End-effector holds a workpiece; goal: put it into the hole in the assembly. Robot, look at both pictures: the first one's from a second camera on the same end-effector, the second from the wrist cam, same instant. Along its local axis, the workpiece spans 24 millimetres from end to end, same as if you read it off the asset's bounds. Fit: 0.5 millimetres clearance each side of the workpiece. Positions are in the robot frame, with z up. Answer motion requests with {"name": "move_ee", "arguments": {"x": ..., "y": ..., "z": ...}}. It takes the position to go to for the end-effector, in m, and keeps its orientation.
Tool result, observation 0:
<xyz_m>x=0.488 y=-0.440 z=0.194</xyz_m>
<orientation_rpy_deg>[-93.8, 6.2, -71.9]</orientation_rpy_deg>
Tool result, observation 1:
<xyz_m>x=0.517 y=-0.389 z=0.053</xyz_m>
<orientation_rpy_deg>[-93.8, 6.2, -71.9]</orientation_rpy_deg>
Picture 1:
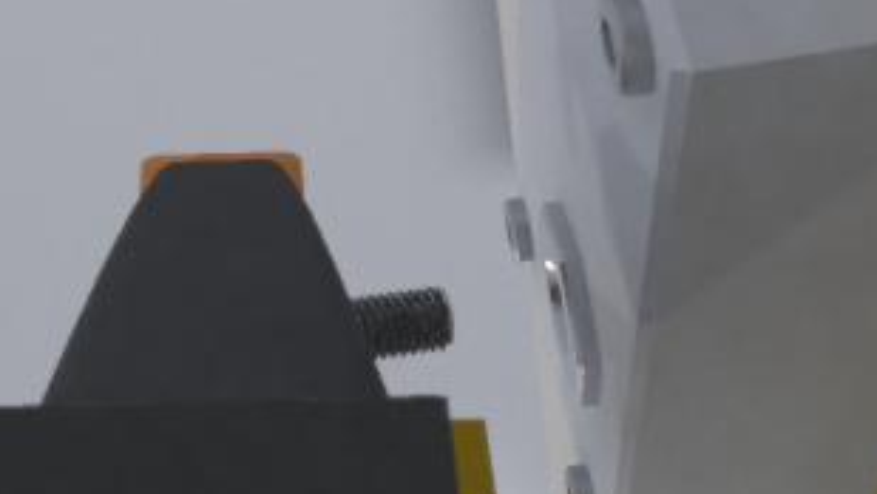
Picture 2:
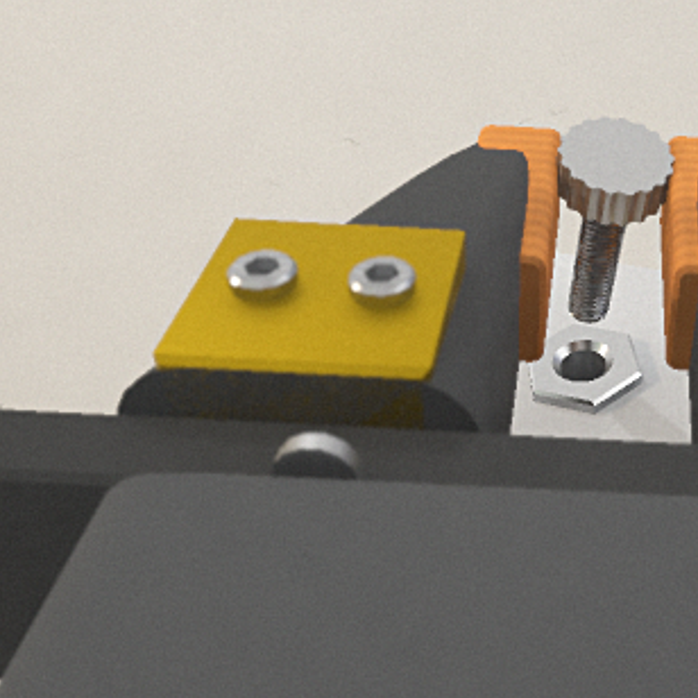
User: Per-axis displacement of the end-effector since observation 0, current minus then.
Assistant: x=0.029 y=0.051 z=-0.141
